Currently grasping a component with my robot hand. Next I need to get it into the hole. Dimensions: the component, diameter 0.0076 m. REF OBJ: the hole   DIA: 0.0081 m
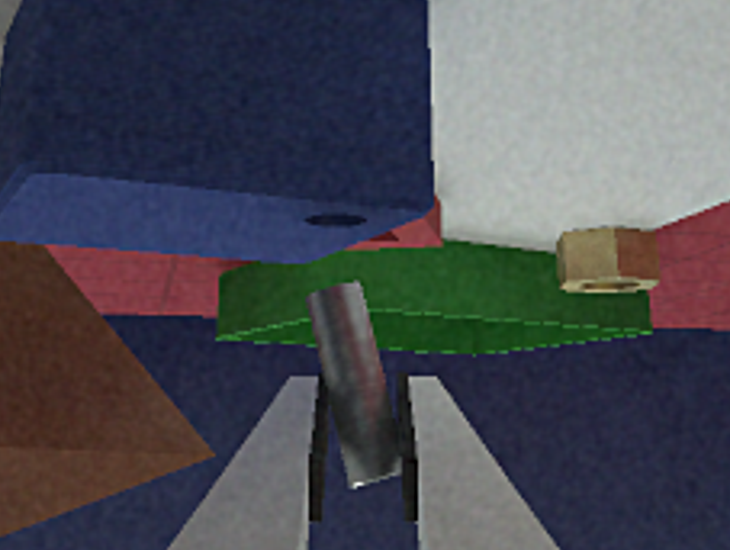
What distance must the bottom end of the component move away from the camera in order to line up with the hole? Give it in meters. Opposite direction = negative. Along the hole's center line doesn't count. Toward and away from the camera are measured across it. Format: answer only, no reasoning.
-0.0081
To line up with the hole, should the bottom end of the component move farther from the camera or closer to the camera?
Closer
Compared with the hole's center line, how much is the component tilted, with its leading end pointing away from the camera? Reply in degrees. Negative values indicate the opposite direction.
1
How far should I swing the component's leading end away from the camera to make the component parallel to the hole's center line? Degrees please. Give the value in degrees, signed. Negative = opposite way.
-1
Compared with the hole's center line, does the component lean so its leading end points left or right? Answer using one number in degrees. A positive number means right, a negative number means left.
-15
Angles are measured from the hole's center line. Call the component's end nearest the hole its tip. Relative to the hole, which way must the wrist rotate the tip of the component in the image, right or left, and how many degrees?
Right, 15 degrees
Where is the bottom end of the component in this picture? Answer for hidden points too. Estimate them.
[332, 290]
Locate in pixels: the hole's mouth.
[335, 220]
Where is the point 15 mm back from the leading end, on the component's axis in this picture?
[361, 407]
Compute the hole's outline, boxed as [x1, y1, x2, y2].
[304, 214, 366, 226]
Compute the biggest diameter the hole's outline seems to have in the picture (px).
62
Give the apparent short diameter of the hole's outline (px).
13
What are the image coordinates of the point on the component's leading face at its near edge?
[332, 286]
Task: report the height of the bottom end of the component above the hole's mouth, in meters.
0.0077
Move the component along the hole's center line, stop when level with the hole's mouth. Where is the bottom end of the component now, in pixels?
[333, 232]
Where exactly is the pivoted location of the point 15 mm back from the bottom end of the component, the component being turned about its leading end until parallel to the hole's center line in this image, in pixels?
[331, 412]
